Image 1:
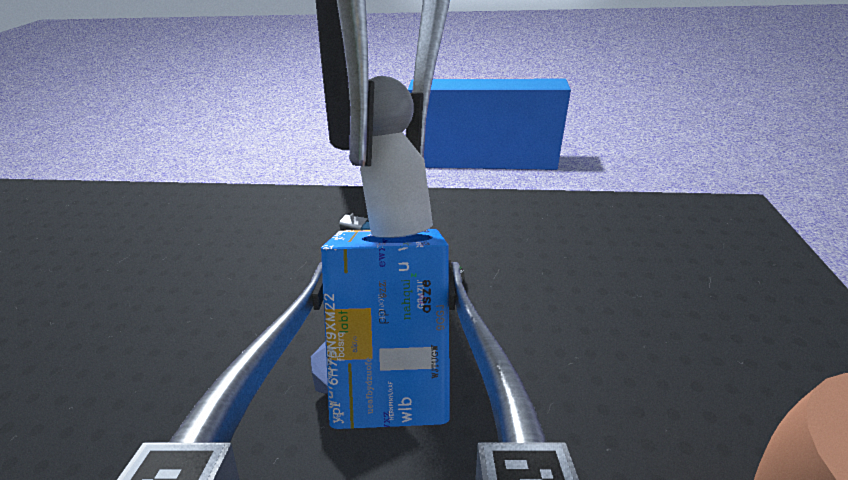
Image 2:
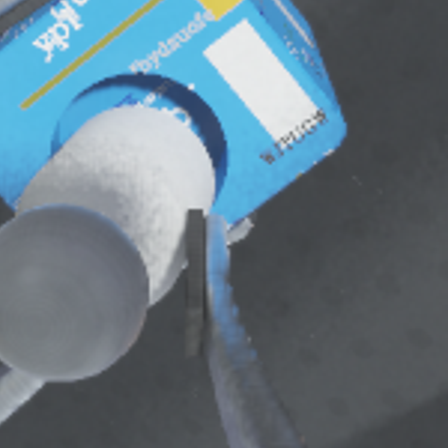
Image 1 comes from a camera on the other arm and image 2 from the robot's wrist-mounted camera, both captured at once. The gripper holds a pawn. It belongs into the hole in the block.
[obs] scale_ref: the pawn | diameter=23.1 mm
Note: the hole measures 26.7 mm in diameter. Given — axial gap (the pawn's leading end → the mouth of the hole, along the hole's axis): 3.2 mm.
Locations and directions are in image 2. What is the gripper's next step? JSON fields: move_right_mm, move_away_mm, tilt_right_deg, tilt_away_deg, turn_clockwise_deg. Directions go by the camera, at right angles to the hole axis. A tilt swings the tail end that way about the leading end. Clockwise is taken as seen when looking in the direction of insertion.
{"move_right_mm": -0.3, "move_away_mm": -2.3, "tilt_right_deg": 10, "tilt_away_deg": 0, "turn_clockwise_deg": 0}
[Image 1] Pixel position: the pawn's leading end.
(402, 229)
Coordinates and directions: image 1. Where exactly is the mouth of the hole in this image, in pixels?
(397, 237)
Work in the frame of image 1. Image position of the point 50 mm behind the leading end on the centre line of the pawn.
(380, 88)
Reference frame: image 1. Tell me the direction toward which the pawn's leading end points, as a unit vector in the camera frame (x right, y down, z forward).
[0.13, 0.96, 0.26]
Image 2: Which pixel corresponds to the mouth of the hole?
(139, 158)
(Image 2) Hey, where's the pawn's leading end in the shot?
(138, 180)
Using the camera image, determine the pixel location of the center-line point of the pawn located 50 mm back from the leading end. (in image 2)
(45, 313)
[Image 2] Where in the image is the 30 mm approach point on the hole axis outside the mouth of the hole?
(129, 232)
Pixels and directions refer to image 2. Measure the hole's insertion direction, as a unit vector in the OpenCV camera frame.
[0.00, -0.31, 0.95]
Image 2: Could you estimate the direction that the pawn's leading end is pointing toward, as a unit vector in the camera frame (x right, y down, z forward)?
[0.17, -0.28, 0.95]
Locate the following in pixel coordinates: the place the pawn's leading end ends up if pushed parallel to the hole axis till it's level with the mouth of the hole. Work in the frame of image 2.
(139, 173)
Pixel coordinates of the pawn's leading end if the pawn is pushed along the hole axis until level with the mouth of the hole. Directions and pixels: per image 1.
(402, 238)
